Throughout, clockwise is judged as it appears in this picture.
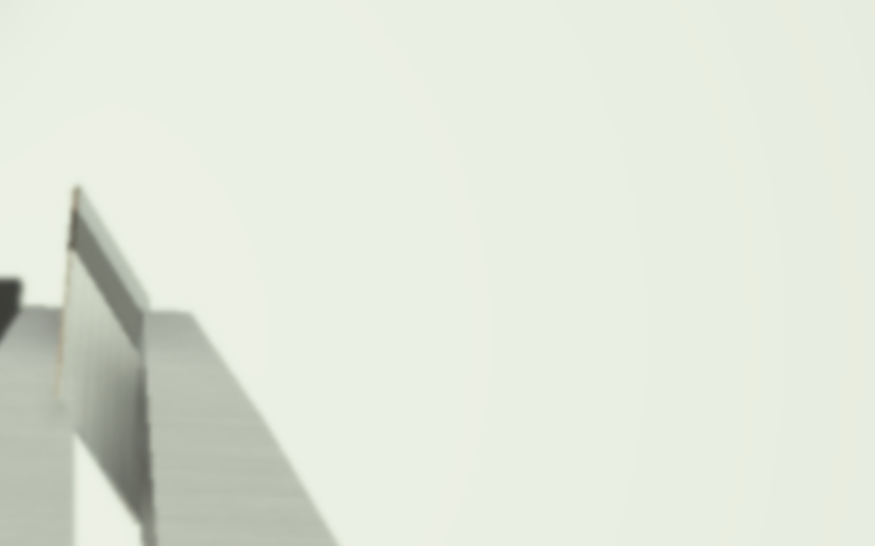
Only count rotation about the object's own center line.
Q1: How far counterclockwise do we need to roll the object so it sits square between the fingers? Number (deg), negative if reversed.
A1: -32

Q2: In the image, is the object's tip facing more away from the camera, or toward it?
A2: away

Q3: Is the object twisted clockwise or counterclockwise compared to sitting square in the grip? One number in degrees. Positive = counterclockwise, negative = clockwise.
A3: 32
